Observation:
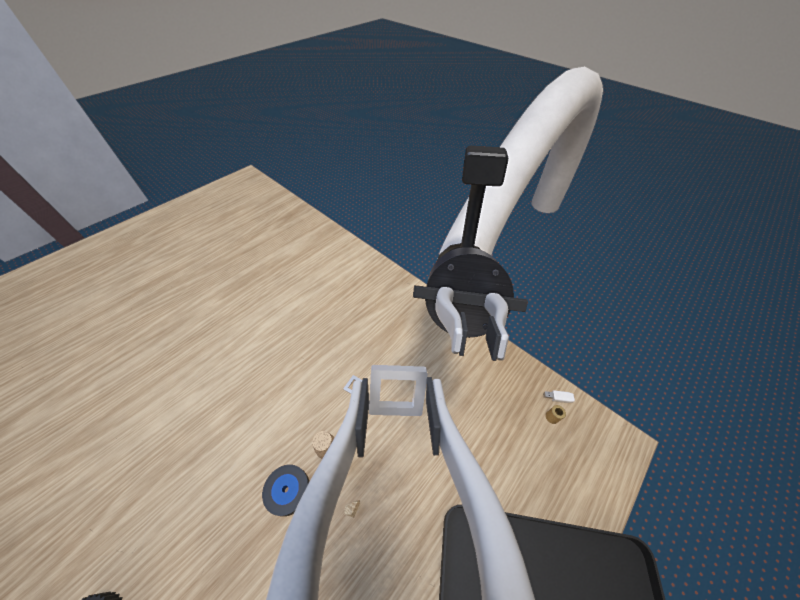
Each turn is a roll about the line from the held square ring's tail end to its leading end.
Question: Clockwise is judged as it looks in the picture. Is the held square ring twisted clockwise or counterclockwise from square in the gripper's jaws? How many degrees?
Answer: Clockwise, 5°
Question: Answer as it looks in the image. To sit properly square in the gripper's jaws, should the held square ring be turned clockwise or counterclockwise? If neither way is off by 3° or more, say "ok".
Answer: Counterclockwise
